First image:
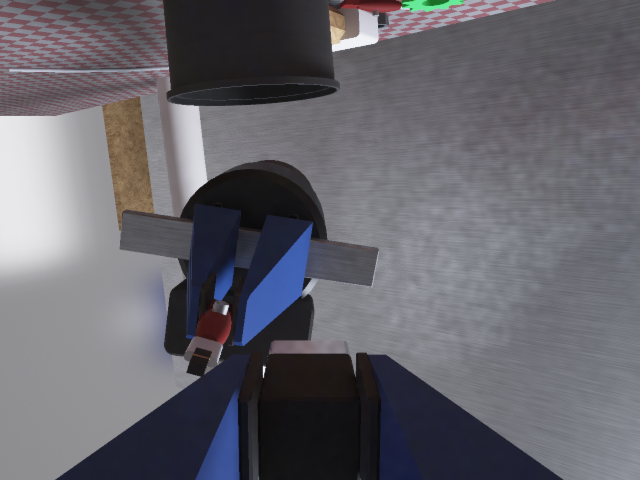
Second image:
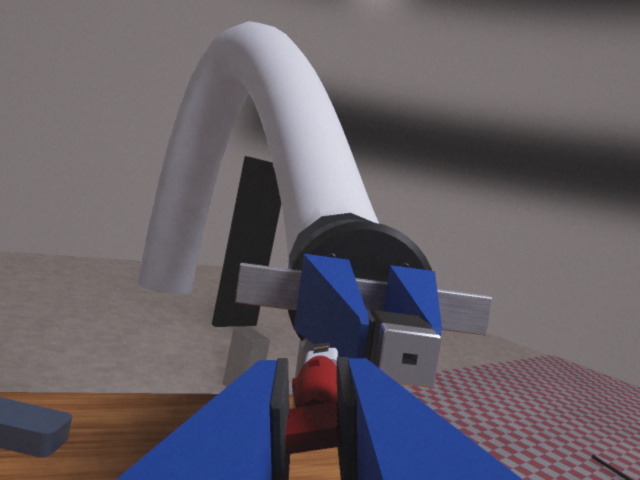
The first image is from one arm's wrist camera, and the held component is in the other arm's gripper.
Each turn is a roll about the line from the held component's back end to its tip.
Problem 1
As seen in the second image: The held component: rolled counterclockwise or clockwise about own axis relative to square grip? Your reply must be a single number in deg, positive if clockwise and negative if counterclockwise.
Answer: -8
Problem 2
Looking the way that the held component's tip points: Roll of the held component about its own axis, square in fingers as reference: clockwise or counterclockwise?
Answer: Counterclockwise
